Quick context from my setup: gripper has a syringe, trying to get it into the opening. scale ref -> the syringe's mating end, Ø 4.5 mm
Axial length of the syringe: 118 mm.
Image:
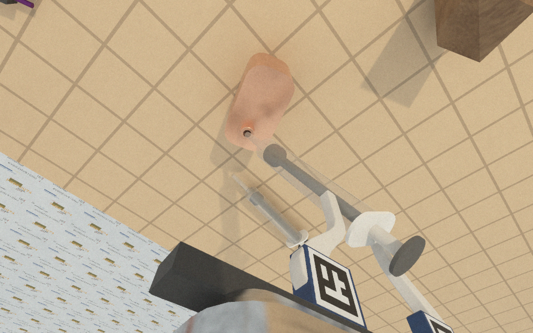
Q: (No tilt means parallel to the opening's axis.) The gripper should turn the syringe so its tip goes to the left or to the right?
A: So the tip goes to the right.

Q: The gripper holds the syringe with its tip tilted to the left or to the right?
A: The tip is tilted to the left.

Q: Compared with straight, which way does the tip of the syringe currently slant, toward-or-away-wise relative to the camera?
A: Away from the camera

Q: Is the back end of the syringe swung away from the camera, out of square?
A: No
